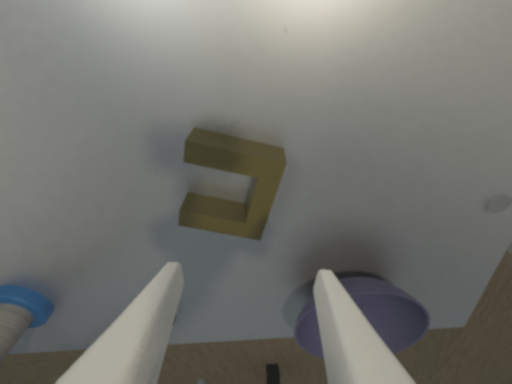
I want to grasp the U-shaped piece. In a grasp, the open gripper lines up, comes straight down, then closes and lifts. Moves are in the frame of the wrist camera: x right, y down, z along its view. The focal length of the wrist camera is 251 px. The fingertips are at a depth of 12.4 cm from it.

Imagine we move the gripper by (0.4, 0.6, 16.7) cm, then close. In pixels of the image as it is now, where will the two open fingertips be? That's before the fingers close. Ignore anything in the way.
(228, 231) and (284, 234)

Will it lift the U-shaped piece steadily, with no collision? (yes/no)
no
